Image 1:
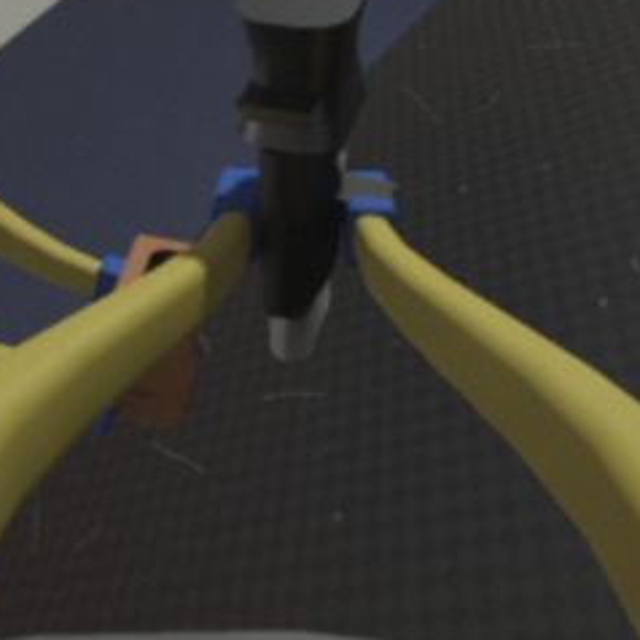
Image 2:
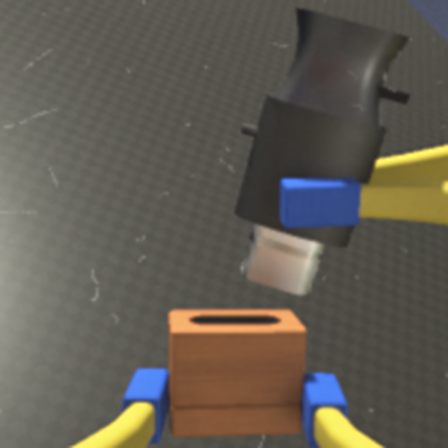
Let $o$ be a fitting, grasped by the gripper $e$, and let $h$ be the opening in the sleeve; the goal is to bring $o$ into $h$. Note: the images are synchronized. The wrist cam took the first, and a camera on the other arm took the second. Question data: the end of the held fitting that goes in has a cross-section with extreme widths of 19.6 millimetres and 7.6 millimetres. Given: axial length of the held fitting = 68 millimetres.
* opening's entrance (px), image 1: x=166, y=273
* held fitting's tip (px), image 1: x=300, y=325
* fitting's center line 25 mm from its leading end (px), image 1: x=302, y=217
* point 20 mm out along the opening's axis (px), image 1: x=181, y=184
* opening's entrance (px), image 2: x=235, y=319
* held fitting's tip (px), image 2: x=274, y=283
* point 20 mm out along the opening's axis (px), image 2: x=237, y=233
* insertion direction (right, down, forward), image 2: [-0.02, 0.98, 0.21]
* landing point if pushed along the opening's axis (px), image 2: x=273, y=292
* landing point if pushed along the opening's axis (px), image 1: x=297, y=337
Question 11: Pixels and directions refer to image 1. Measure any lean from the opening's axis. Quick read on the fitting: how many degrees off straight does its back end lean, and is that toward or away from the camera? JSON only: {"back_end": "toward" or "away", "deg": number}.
{"back_end": "toward", "deg": 12}
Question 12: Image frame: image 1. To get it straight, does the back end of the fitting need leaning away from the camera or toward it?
Away from the camera
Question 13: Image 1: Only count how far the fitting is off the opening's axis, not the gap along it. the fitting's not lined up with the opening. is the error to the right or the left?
to the right
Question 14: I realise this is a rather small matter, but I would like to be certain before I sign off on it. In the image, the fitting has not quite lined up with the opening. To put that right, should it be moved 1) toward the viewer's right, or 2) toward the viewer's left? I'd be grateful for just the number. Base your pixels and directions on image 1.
2
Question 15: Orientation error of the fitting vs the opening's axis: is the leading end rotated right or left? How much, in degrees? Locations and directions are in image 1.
10° right
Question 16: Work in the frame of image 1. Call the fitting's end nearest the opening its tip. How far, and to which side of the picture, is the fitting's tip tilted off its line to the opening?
10° to the right
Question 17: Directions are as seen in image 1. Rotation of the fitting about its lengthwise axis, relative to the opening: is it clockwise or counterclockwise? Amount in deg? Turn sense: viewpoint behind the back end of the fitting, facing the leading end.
15° clockwise
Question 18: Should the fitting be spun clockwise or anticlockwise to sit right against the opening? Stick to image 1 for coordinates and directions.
anticlockwise
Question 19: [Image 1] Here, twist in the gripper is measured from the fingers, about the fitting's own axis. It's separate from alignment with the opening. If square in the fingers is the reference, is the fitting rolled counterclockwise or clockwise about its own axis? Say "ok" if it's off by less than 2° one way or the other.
clockwise
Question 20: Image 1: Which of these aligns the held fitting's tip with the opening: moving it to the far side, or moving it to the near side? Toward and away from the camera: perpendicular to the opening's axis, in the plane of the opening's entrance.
far side
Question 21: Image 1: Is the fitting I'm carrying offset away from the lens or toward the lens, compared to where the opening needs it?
It's offset toward the lens.
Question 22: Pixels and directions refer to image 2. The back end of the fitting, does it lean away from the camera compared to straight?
No
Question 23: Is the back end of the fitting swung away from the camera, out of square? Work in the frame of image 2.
No
